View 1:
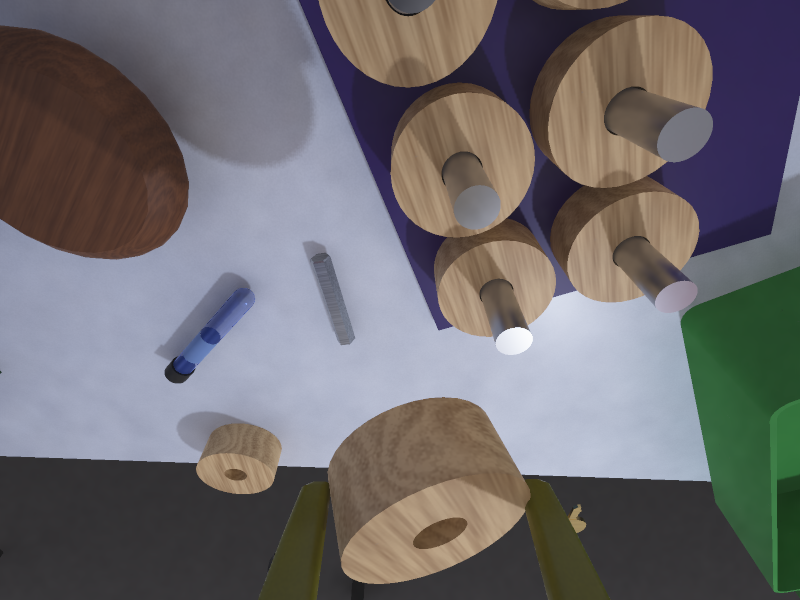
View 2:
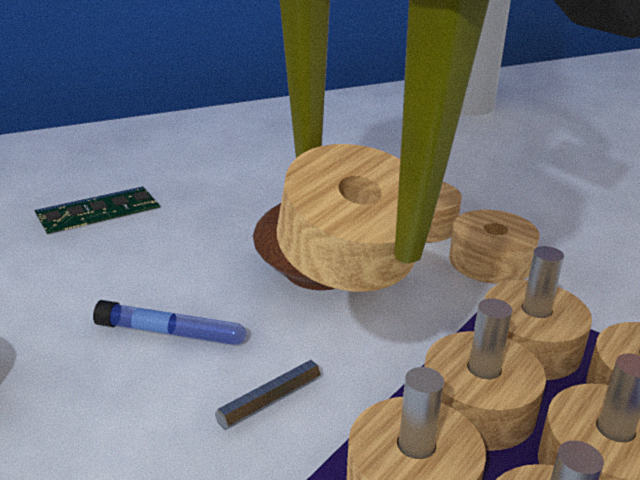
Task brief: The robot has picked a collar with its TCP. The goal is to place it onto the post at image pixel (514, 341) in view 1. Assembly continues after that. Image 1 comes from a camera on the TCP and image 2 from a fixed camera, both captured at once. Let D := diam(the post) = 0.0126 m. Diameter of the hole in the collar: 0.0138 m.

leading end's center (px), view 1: (412, 455)
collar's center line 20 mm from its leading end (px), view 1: (438, 528)
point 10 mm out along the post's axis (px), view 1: (521, 362)
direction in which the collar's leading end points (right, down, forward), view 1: [-0.29, -0.57, 0.77]
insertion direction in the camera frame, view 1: [-0.01, -0.59, 0.81]
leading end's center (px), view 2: (347, 238)
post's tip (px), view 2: (424, 379)
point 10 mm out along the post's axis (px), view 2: (427, 355)
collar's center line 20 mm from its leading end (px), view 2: (359, 192)
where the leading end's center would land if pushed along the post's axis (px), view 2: (343, 328)
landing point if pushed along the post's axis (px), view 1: (409, 360)
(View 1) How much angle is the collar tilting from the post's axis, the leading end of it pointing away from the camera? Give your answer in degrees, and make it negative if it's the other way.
-4
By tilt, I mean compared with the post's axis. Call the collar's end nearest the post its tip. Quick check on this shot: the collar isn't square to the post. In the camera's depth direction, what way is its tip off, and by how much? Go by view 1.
Toward the camera, 4°
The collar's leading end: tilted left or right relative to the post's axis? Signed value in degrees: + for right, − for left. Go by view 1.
-15
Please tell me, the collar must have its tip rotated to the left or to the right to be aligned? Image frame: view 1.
To the right.
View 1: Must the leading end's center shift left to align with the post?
no
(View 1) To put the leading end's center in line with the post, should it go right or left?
right
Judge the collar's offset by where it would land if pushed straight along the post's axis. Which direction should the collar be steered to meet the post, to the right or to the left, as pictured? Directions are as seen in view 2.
It should be steered to the right.
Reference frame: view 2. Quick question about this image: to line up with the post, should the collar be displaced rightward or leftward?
It should be displaced rightward.
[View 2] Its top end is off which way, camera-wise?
Toward the camera.
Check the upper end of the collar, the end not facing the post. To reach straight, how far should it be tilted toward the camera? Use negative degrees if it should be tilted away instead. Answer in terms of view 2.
-13°
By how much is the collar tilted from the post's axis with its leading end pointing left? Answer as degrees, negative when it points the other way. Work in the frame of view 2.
10
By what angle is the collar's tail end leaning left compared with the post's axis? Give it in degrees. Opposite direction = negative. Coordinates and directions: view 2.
-10
